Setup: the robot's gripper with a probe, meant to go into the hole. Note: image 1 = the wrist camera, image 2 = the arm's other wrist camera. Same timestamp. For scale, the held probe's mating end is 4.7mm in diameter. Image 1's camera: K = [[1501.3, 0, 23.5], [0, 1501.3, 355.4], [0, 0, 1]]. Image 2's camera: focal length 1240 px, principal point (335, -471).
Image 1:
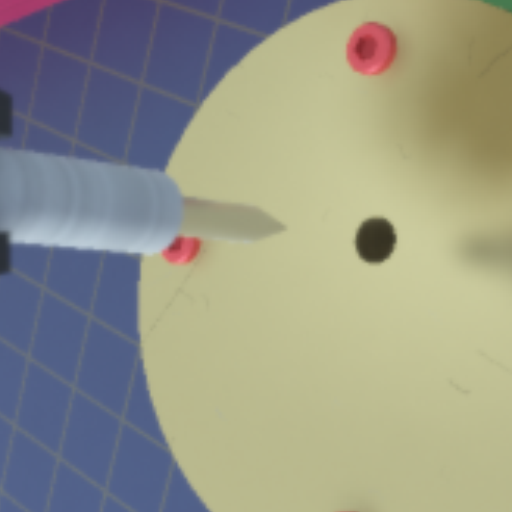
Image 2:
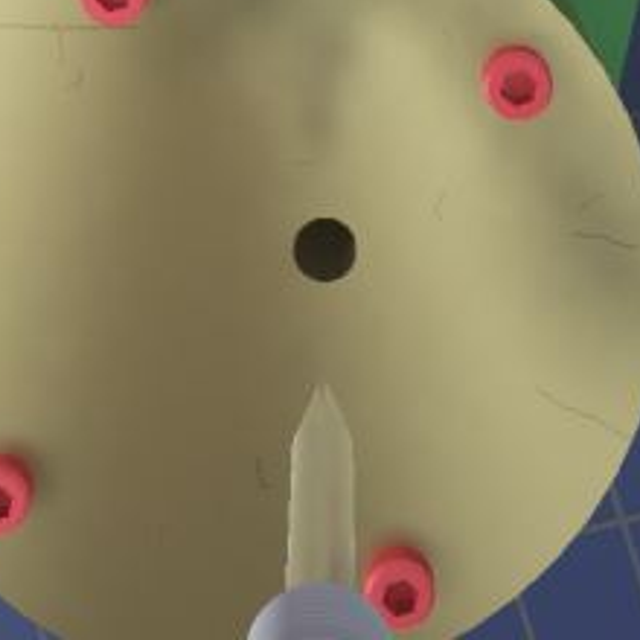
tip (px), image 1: (284, 228)
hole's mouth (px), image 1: (375, 240)
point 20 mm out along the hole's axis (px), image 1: (285, 229)
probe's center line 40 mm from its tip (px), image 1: (58, 201)
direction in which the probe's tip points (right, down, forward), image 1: [0.72, 0.01, 0.69]
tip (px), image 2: (323, 384)
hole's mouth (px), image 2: (325, 249)
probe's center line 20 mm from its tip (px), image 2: (320, 588)
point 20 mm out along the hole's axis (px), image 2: (323, 388)
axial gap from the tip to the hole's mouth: 19.9 mm
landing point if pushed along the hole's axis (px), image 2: (325, 247)
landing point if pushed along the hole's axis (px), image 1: (374, 239)
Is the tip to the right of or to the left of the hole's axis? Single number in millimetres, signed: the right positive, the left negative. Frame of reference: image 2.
0.0
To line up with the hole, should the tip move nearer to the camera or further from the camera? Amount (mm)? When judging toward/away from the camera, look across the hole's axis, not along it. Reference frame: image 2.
further, 0.2 mm
